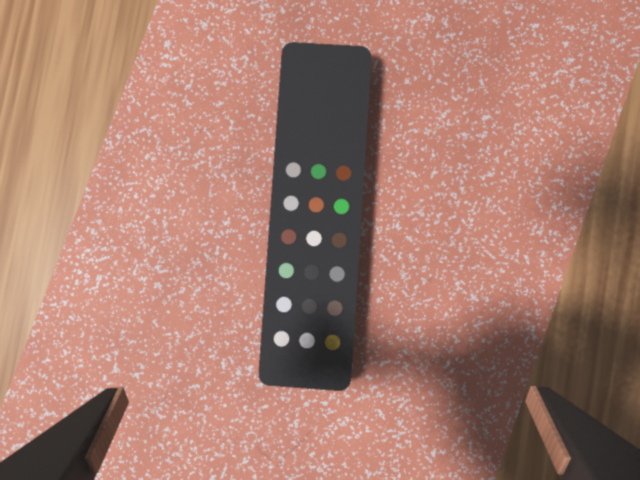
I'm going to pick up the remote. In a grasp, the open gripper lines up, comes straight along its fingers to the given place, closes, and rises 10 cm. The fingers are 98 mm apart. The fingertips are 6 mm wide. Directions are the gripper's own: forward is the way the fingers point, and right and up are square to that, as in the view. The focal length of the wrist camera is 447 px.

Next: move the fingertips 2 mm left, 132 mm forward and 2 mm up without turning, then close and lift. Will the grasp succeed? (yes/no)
yes

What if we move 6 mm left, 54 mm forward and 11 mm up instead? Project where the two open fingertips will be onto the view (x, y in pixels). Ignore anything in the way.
[161, 239] and [455, 237]

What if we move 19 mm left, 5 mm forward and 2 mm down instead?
[64, 381] and [444, 380]
